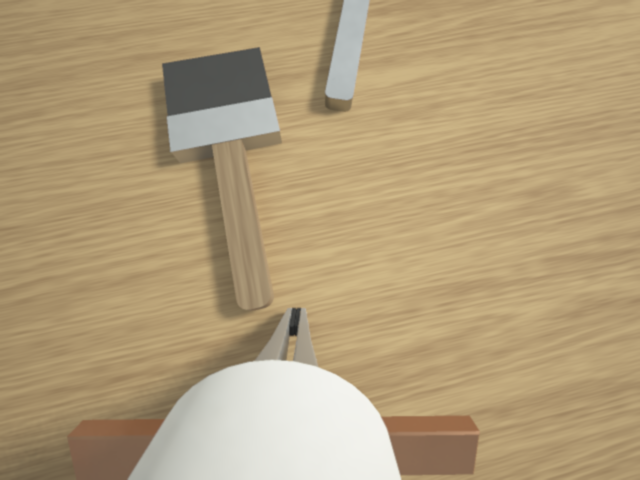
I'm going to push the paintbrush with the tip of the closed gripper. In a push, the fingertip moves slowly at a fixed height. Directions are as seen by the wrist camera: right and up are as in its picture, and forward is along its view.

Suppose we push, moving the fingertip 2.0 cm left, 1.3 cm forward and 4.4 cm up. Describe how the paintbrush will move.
It slides along with almost no turn.

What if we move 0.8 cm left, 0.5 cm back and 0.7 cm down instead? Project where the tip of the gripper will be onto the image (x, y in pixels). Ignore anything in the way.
[281, 328]

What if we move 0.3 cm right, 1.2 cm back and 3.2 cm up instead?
[301, 254]

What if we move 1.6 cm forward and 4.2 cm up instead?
[299, 235]

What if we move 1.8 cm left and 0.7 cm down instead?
[264, 324]

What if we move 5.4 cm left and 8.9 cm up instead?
[196, 146]
